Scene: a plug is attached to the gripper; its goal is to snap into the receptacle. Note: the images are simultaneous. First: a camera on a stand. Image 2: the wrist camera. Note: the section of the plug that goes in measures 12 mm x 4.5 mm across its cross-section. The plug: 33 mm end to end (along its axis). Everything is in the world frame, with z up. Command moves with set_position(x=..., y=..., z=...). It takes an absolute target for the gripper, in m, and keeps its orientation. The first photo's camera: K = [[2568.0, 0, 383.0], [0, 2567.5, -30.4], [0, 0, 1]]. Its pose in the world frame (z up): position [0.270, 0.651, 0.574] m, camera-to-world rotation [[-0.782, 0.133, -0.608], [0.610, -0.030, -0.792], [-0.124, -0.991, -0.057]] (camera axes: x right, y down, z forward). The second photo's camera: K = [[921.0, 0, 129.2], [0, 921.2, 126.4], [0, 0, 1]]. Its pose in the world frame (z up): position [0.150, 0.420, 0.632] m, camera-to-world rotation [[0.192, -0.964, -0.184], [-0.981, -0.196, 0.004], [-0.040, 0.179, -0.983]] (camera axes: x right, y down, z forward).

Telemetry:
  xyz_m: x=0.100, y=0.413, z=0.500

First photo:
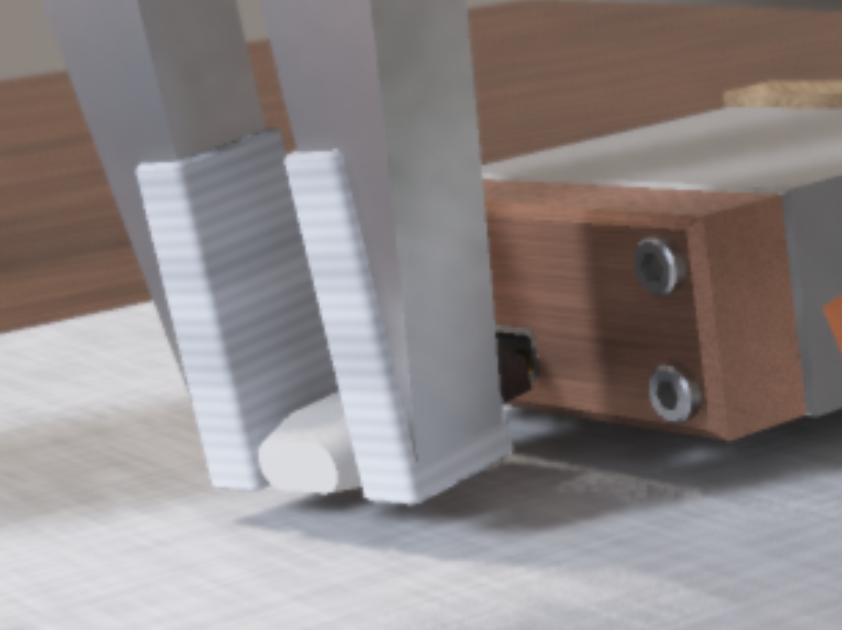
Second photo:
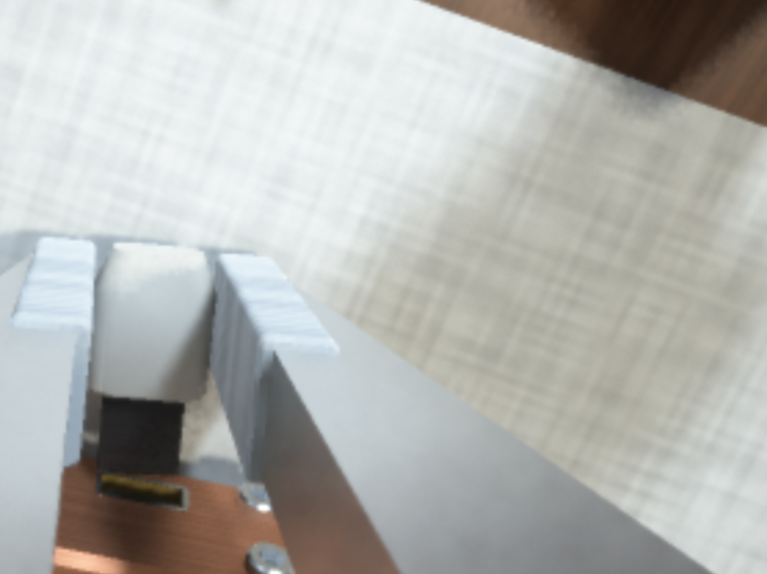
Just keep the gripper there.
set_position(x=0.100, y=0.413, z=0.500)

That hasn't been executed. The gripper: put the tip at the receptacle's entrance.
set_position(x=0.098, y=0.412, z=0.502)
